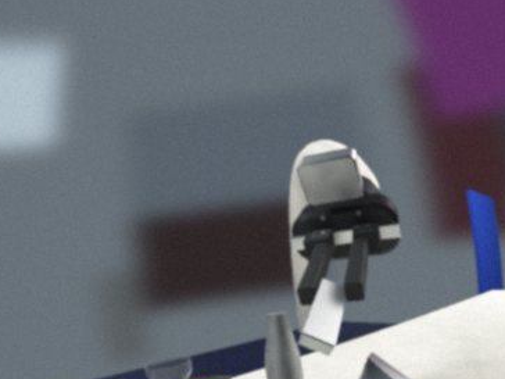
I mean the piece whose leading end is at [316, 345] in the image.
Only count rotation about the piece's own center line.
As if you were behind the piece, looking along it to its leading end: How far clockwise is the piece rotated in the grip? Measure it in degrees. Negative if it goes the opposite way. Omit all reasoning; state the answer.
-32

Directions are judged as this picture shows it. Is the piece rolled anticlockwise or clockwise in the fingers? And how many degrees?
Clockwise, 32 degrees

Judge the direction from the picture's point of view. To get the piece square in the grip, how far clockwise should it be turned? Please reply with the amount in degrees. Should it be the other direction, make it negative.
-32
